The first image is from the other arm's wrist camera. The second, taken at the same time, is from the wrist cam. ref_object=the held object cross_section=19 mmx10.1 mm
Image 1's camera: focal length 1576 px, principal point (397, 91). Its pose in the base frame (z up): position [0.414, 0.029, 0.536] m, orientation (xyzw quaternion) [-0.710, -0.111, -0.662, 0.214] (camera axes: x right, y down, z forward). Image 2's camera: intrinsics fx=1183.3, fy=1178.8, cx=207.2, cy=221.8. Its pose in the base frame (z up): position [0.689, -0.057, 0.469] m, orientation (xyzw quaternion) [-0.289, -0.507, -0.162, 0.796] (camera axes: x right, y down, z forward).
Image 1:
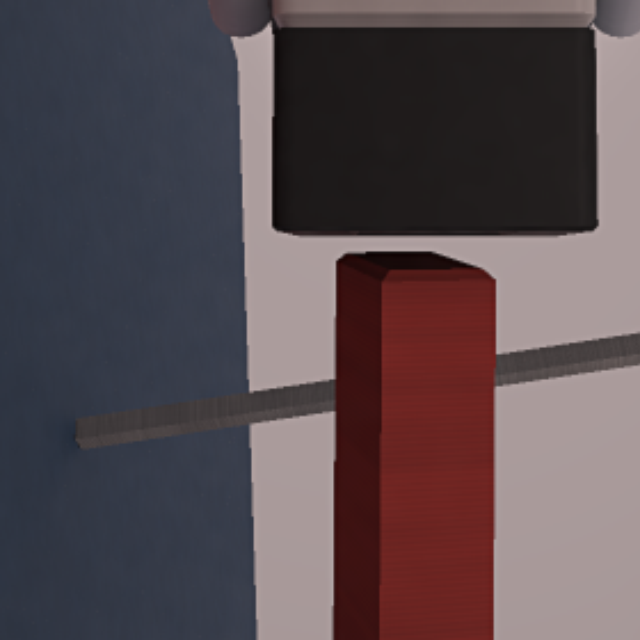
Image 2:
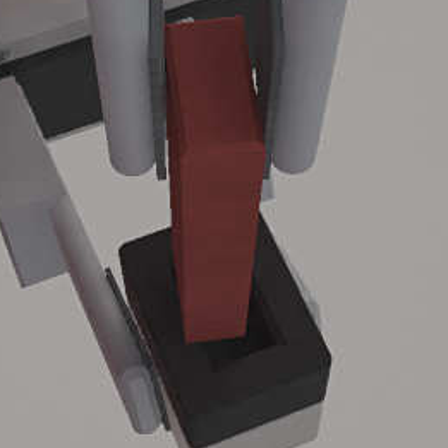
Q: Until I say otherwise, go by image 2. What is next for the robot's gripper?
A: Swing the held object's back end 5.1° away from the camera, pivoting on its tip. Twist it 14.2° counterclockwise, as seen from its back end. Move the held object 0.002 m right and 0.001 m towards the camera. Then guide it straight in.

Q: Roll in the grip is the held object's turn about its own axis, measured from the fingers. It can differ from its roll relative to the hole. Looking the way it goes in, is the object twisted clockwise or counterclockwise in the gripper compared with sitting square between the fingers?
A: It's twisted counterclockwise in the gripper.

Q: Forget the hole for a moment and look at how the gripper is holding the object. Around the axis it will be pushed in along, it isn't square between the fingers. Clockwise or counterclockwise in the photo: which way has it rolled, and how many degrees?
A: counterclockwise, 6.7 degrees
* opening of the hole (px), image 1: (430, 234)
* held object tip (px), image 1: (411, 260)
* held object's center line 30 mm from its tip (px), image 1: (409, 590)
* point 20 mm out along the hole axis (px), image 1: (431, 453)
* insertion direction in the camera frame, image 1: [0.00, -0.99, 0.10]
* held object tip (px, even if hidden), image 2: (207, 289)
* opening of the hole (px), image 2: (222, 302)
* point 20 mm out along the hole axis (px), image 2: (221, 249)
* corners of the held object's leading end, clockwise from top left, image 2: (177, 247), (224, 241), (238, 333), (190, 339)
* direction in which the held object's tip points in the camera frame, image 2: [-0.01, 0.41, 0.91]
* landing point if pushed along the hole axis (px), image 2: (207, 295)
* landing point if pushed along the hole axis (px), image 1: (411, 233)
